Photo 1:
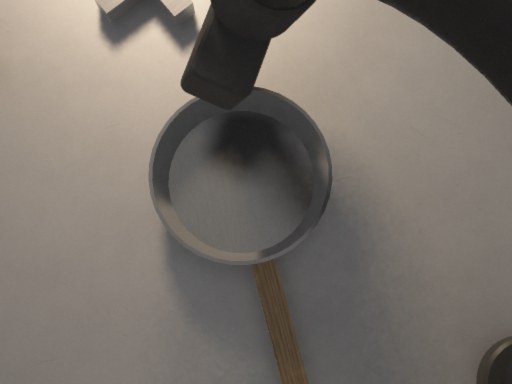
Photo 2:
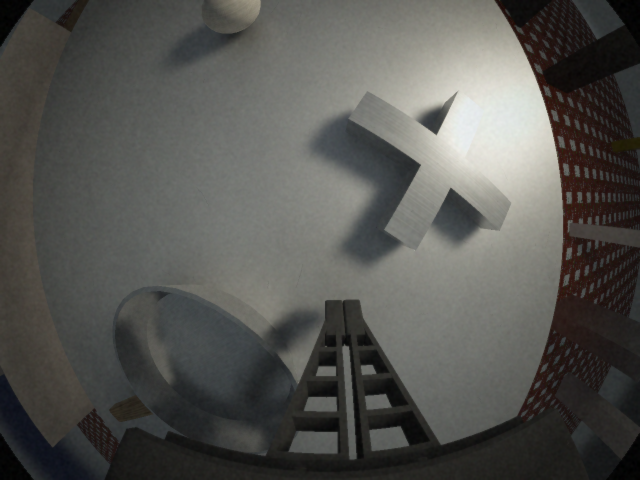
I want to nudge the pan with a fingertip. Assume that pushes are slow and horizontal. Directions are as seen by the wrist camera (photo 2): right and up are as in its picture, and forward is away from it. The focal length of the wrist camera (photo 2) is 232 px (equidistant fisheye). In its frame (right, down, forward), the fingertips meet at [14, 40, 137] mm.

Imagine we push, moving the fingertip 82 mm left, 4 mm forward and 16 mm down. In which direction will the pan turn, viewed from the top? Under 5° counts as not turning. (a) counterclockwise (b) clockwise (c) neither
a

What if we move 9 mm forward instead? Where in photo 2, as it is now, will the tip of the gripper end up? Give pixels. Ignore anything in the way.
[341, 301]

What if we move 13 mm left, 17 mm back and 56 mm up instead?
[322, 208]

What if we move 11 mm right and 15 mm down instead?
[359, 328]

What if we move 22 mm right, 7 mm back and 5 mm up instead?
[380, 300]
